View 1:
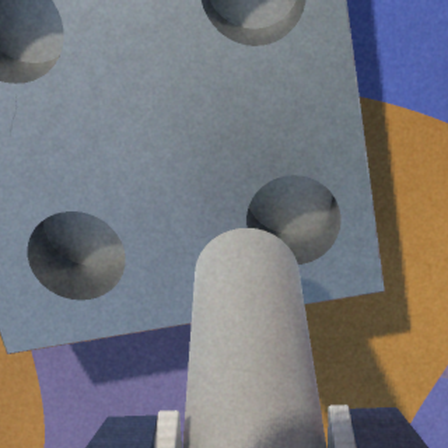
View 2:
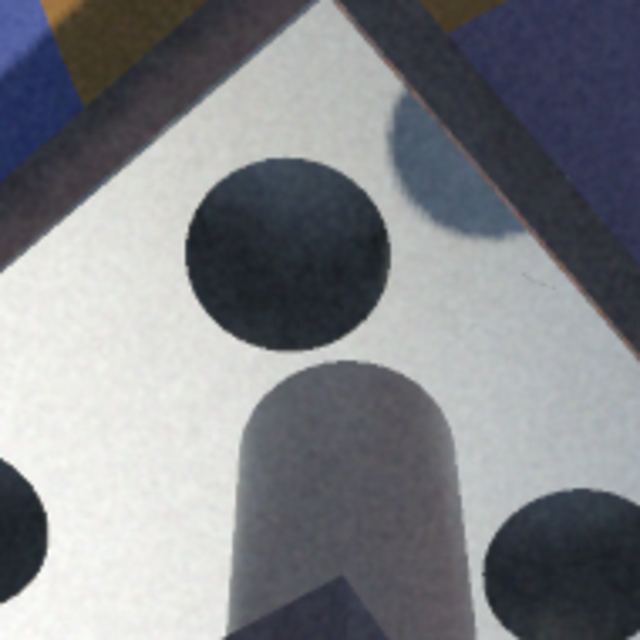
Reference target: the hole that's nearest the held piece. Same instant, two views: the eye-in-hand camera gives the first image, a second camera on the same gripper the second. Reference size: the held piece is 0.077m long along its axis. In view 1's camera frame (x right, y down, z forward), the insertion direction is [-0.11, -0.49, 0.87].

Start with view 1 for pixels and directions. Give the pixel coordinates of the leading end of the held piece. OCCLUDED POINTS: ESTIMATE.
(247, 271)

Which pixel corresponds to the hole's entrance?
(293, 221)

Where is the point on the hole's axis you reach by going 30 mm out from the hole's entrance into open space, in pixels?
(303, 287)

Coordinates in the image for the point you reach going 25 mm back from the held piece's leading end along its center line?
(250, 343)

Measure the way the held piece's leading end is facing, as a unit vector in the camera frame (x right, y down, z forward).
[-0.12, -0.50, 0.86]

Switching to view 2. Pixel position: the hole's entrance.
(288, 257)

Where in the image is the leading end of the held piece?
(347, 450)

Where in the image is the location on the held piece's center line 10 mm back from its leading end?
(348, 508)

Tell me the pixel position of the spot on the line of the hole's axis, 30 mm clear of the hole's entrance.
(278, 409)

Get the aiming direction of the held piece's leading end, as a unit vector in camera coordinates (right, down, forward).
[-0.02, -0.51, 0.86]

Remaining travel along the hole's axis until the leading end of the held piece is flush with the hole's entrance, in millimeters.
22 mm

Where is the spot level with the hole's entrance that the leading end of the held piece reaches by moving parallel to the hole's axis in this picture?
(347, 336)

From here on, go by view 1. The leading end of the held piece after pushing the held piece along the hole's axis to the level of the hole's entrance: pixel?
(246, 224)

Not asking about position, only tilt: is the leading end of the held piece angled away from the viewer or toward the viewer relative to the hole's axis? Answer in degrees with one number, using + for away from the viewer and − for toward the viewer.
-1

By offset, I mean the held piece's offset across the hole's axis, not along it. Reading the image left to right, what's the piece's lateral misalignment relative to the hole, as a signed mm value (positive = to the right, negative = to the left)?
-9 mm

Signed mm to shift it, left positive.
-9 mm

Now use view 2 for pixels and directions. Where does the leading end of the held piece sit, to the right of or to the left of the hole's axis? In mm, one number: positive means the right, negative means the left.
5

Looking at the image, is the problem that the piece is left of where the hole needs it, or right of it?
It's right of it.
